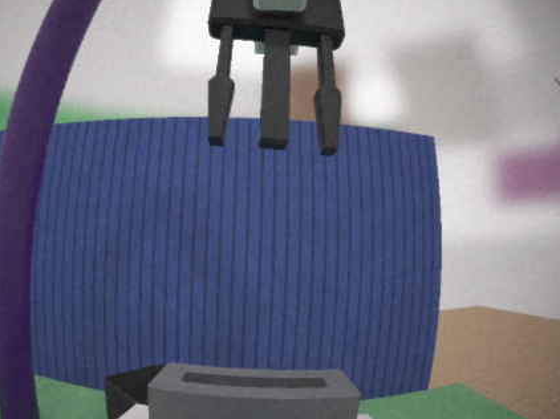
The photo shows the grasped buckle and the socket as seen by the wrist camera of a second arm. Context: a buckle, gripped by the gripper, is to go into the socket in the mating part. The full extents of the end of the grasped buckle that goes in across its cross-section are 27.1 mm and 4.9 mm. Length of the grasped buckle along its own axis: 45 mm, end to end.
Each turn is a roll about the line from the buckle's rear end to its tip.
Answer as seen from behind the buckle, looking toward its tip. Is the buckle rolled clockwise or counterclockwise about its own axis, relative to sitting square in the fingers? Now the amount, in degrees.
3 degrees counterclockwise
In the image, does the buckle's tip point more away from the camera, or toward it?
toward
